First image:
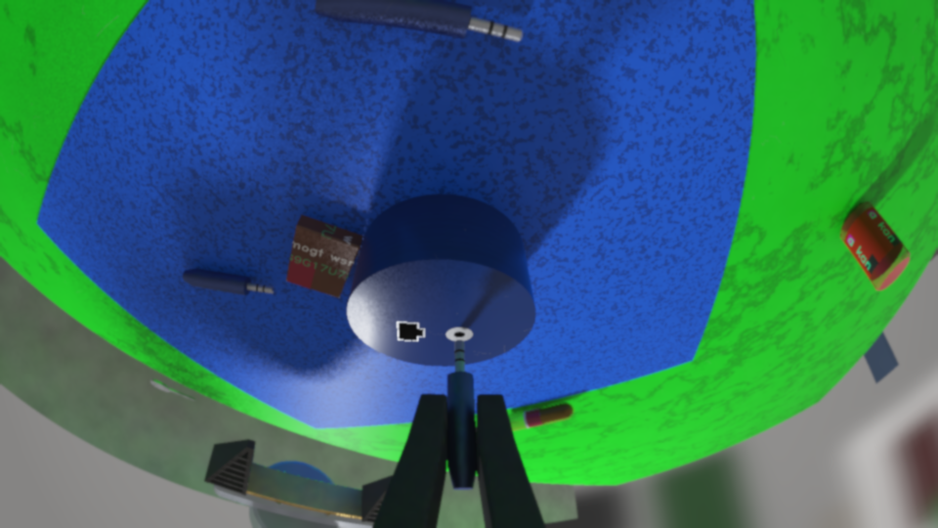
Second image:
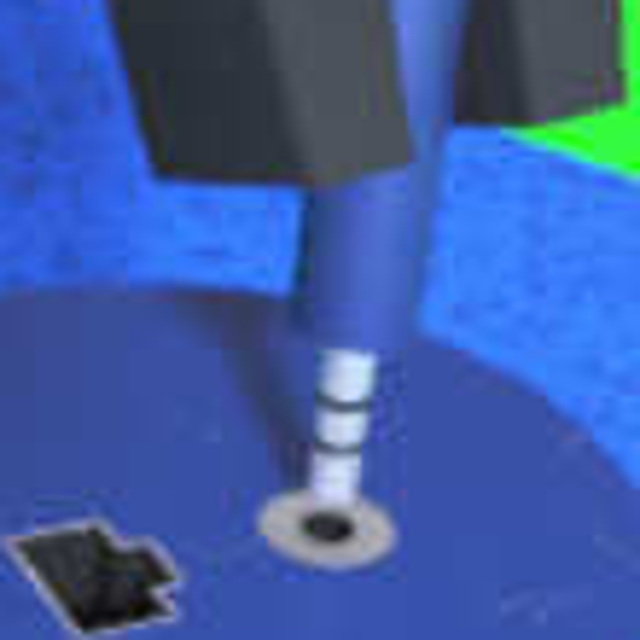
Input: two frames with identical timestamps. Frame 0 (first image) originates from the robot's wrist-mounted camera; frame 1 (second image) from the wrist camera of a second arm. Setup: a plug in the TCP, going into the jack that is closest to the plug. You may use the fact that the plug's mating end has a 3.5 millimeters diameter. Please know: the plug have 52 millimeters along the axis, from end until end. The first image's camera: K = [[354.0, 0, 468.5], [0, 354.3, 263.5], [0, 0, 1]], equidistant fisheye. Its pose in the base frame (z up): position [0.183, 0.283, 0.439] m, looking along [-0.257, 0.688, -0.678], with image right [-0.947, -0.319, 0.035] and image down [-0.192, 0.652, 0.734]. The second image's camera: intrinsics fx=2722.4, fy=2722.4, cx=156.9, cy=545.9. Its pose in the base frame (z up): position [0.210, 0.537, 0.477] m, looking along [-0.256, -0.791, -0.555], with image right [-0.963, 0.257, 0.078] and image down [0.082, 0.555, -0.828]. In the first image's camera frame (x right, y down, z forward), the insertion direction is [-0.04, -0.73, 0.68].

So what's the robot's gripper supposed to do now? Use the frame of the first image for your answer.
It's lined up and straight, so slide it straight in.
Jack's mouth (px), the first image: (459, 334)
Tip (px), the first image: (459, 341)
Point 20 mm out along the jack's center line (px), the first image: (460, 385)
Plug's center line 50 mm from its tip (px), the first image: (463, 483)
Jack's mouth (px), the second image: (326, 528)
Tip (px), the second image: (330, 495)
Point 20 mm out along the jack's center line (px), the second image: (360, 278)
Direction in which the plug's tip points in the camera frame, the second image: [-0.08, 0.83, 0.56]
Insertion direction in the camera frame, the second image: [-0.08, 0.83, 0.56]
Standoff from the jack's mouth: 0.003 m
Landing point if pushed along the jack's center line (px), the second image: (326, 528)
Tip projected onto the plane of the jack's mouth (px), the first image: (459, 334)
